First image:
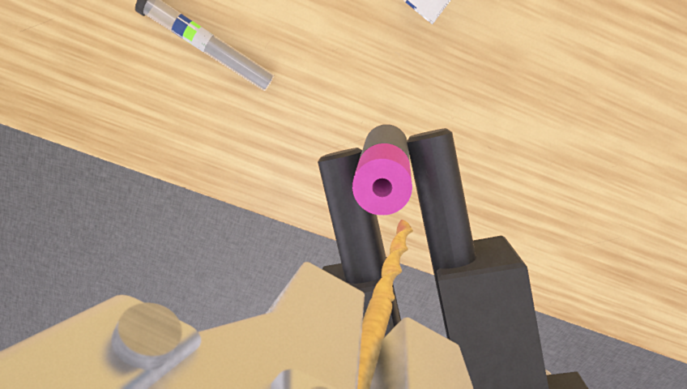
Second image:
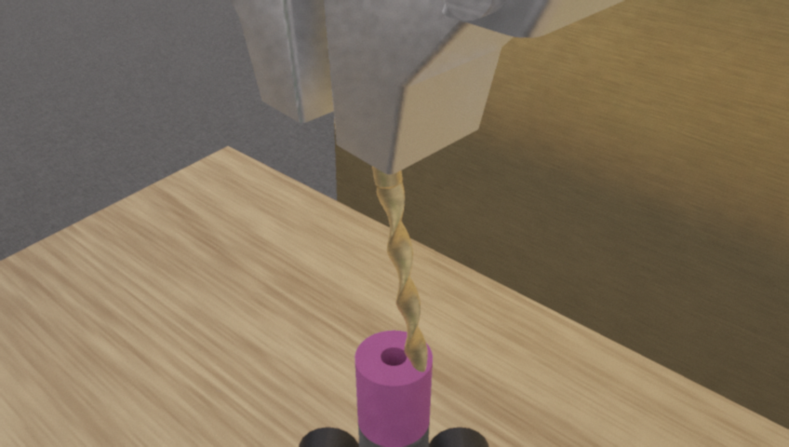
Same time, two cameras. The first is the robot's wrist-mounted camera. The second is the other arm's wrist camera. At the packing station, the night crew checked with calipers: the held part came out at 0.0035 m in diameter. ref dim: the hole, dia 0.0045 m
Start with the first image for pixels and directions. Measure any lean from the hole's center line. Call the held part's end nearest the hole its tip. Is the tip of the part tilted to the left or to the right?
The tip is tilted to the right.
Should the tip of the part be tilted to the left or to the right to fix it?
The tip should be tilted to the left.
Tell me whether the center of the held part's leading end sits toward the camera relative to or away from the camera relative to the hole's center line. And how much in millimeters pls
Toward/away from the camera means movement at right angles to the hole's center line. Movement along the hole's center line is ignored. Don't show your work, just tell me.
7 mm away
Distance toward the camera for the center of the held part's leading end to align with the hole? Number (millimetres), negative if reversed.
+7
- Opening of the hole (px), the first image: (382, 187)
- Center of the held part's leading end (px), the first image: (406, 225)
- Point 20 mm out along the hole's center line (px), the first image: (378, 223)
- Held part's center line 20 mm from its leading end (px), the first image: (391, 271)
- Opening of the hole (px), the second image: (393, 356)
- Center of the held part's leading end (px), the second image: (418, 365)
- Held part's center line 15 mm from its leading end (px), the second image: (405, 283)
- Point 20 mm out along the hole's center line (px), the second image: (393, 256)
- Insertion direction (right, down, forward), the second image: [0.00, 0.86, 0.50]
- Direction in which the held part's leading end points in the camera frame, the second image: [0.14, 0.87, 0.47]
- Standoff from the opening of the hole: 6 mm
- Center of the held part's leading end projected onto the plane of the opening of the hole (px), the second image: (417, 391)
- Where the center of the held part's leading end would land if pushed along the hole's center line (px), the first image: (405, 216)
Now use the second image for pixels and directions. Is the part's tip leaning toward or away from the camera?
It's leaning toward the camera.
